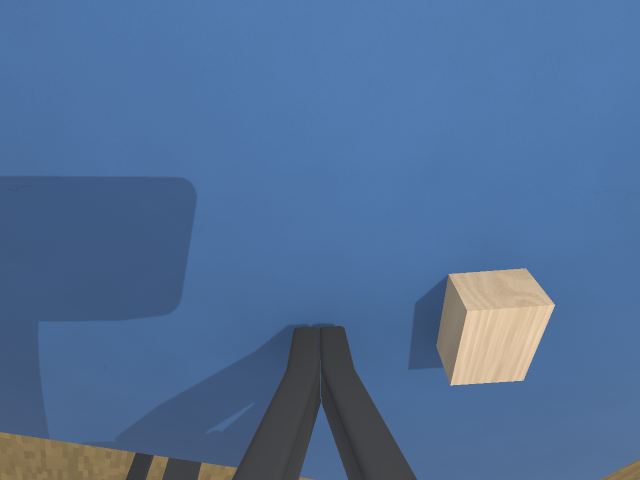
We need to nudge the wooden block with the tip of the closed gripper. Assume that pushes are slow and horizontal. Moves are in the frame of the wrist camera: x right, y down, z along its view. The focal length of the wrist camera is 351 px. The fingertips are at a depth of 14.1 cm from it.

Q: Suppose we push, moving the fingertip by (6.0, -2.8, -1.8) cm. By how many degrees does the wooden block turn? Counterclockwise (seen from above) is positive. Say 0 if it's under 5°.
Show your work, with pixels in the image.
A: The push goes from (319, 347) to (490, 281).
In the image, it goes mostly right.
The center of mass is at (486, 328). Projected to the push's height, it's at (482, 320).
The push's line passes above the center of mass.
Pushing right, above the center of mass, turns it clockwise.
Answer: -44

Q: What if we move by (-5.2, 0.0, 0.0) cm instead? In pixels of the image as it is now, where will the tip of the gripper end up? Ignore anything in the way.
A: (190, 347)

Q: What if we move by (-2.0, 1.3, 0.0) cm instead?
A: (269, 379)
